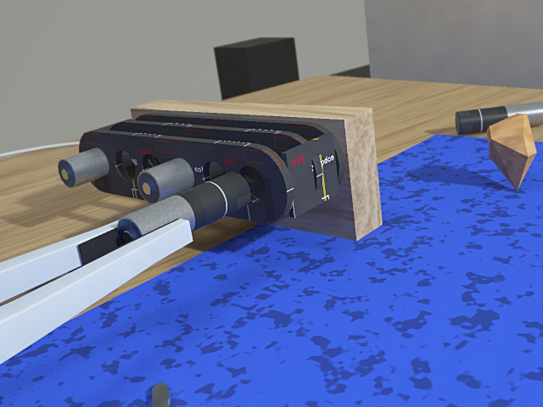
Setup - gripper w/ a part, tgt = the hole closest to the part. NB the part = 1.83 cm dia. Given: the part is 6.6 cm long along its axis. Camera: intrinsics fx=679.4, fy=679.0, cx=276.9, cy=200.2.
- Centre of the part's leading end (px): (237, 189)
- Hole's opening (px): (251, 184)
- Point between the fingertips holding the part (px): (166, 225)
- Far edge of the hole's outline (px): (239, 189)
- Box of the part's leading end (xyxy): [224, 171, 251, 207]
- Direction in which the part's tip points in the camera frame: [0.65, -0.32, 0.69]
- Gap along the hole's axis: 6.3 mm
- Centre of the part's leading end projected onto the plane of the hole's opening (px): (246, 185)
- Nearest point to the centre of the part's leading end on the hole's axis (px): (242, 188)
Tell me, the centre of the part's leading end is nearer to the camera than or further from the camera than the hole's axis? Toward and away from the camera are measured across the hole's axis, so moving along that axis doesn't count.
Further
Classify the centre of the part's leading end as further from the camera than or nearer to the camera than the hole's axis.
Further
